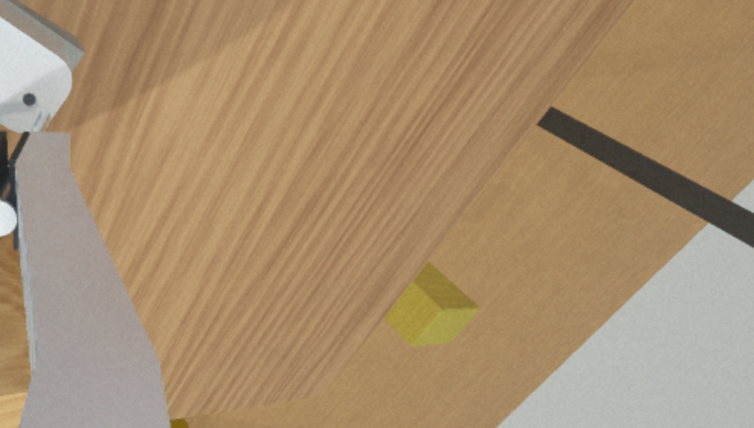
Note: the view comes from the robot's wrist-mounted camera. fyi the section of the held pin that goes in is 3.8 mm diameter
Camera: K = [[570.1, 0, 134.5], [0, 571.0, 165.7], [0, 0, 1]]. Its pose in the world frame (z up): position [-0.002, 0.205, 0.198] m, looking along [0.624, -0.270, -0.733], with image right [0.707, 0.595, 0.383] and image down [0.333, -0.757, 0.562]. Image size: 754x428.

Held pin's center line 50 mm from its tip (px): [13, 182]

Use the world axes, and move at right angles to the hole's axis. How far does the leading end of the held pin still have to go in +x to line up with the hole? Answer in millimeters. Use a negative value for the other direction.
-5.1

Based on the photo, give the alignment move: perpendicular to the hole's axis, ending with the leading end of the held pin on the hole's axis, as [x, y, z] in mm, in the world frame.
[-5.1, -2.5, -1.8]
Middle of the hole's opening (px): [29, 100]

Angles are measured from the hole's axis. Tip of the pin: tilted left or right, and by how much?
Right by 8°
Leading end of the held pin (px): [47, 110]
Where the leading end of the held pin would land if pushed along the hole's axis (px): [48, 103]

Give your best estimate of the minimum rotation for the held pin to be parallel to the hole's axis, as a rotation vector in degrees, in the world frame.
[-5, 7, -2]
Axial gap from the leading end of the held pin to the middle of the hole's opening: 7.0 mm
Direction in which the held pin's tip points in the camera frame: [0.02, -0.42, 0.91]
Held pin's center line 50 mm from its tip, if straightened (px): [45, 182]

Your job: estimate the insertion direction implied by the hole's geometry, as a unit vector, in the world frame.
[0.33, 0.00, -0.94]
